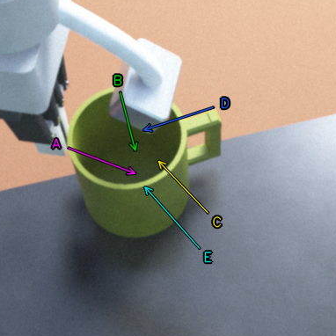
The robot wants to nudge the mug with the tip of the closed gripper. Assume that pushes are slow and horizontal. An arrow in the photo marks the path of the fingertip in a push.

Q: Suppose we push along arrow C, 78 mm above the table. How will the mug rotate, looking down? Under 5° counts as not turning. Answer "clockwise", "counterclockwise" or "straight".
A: straight
